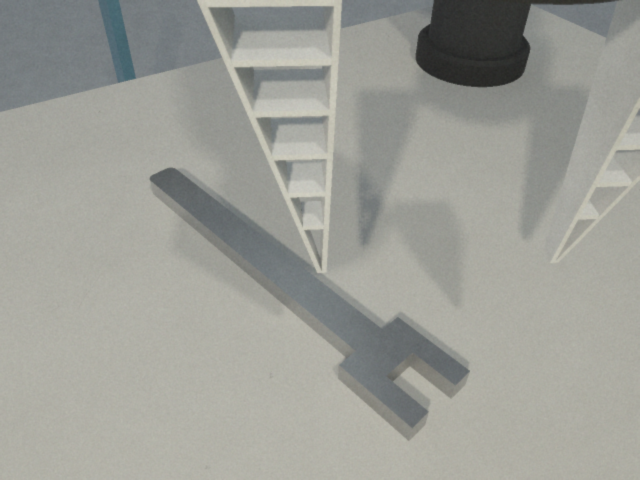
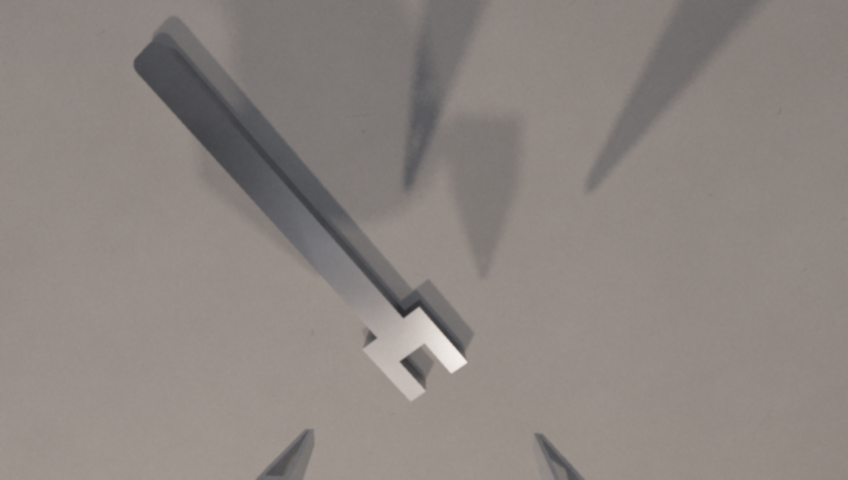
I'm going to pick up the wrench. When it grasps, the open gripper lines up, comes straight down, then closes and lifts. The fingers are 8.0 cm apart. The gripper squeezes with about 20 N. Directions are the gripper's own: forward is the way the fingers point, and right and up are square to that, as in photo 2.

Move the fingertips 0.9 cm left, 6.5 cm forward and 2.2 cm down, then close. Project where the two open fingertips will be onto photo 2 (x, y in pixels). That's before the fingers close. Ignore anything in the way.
(335, 382) and (480, 385)

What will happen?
It swings in the fingers, since they grip too far from its center of mass.
